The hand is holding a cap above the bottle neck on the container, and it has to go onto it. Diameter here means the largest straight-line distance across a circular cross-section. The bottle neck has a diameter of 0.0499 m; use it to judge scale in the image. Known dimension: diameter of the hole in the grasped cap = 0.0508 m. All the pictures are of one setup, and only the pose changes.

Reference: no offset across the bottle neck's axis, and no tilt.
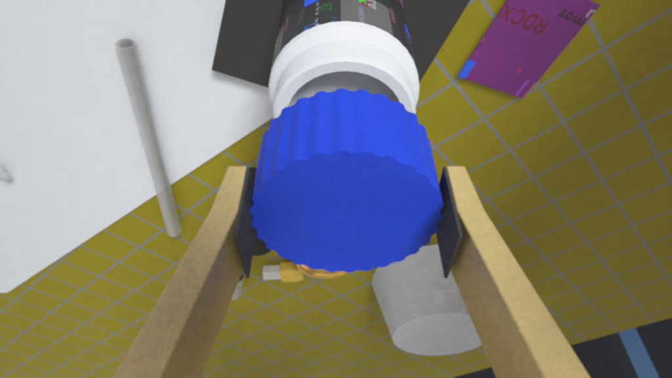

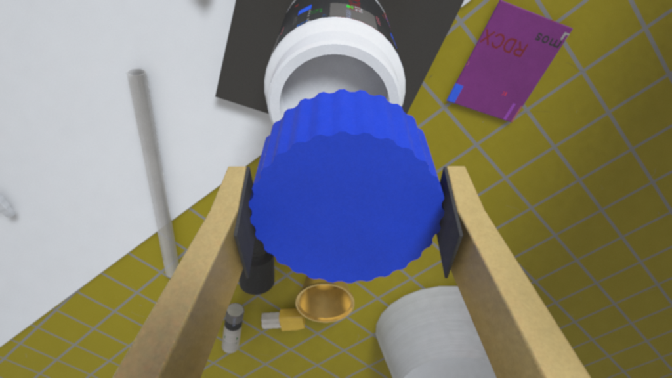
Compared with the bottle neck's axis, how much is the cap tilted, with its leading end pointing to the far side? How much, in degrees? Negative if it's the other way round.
0

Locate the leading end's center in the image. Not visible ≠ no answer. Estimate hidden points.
[345, 167]

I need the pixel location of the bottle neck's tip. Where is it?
[334, 108]

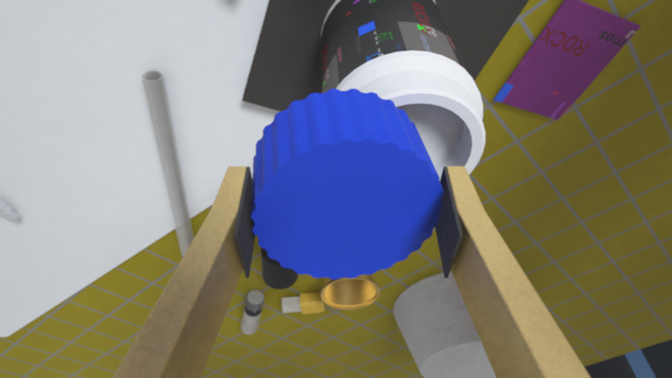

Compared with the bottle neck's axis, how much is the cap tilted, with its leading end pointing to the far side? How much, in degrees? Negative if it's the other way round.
3

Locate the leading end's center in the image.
[338, 164]

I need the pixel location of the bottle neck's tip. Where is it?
[409, 155]

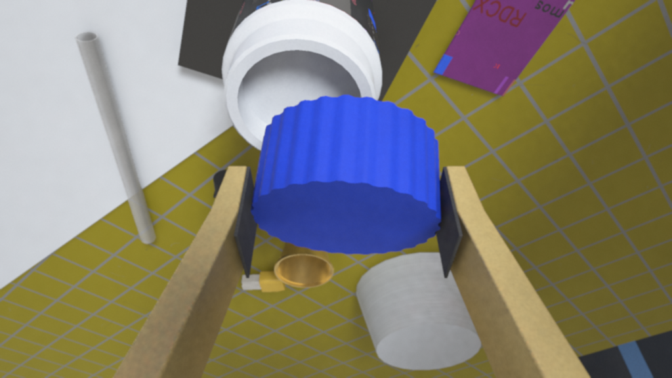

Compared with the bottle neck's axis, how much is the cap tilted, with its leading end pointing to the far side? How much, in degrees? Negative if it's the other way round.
-18

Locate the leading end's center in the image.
[349, 150]

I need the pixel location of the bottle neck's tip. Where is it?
[300, 107]

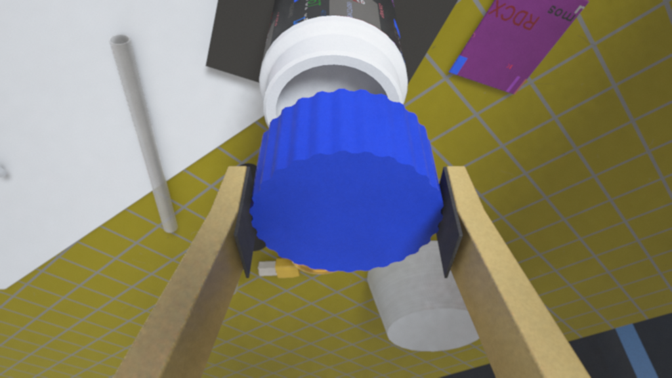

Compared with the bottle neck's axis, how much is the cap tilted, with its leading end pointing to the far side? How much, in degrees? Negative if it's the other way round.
0

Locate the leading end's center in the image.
[345, 159]

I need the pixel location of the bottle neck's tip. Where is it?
[333, 114]

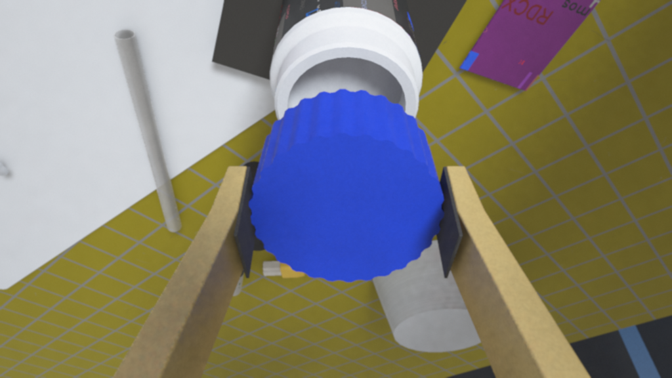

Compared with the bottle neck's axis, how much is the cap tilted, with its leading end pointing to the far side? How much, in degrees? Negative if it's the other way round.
10

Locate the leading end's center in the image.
[346, 166]

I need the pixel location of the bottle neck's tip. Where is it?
[346, 109]

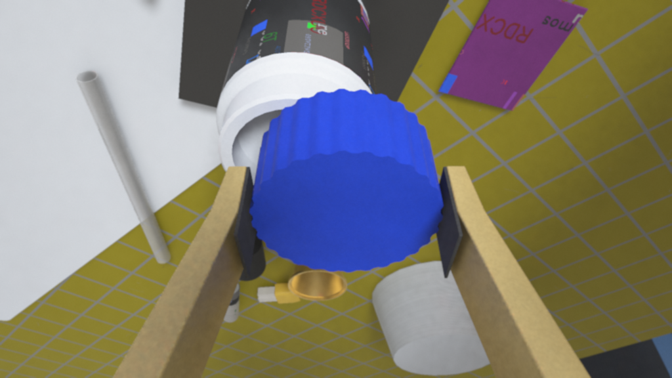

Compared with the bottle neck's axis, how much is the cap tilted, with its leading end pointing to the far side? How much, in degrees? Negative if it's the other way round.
0

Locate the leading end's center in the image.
[345, 159]

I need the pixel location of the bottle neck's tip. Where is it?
[296, 159]

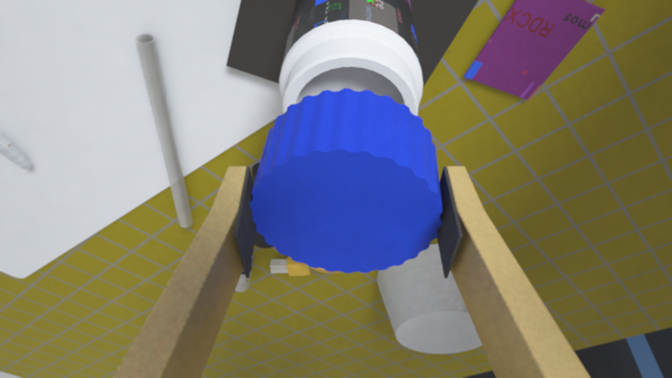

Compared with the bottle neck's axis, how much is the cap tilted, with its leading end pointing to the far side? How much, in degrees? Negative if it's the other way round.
0

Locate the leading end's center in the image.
[349, 159]

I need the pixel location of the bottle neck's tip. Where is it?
[349, 115]
